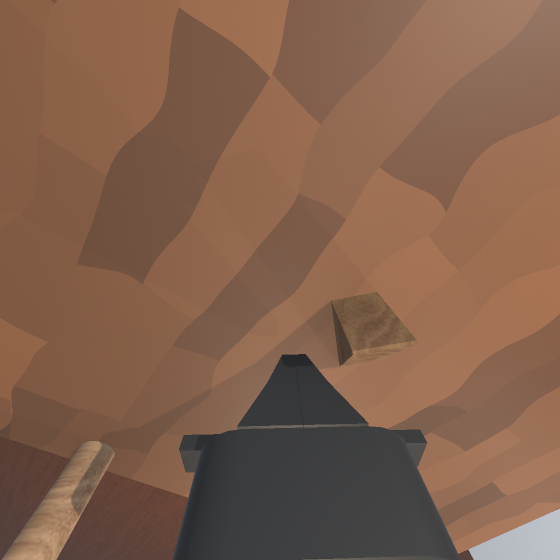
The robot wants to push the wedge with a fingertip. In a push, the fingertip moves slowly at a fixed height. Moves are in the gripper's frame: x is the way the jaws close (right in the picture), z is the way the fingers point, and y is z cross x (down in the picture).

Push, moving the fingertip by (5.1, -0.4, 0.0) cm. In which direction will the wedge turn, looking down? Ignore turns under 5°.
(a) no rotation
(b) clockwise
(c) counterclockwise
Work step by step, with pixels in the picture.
The push goes from (293, 359) to (381, 352).
In the picture, it goes mostly right.
The center of mass is at (364, 336). Projected to the push's height, it's at (361, 330).
The push's line passes below the center of mass.
Pushing right, below the center of mass, turns it counterclockwise.
Answer: c

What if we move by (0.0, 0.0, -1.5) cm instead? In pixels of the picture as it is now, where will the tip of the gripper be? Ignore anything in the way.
(295, 380)

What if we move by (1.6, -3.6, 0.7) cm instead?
(322, 298)

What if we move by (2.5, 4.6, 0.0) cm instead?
(329, 412)

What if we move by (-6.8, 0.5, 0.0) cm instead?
(177, 368)
